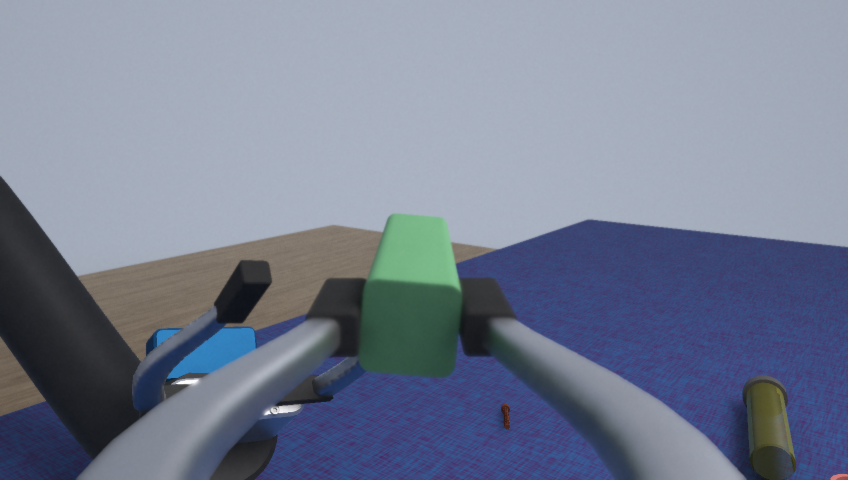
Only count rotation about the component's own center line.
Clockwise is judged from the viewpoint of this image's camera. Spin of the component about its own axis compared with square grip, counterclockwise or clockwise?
clockwise
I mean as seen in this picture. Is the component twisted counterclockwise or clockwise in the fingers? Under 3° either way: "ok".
clockwise
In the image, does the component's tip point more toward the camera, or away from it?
away
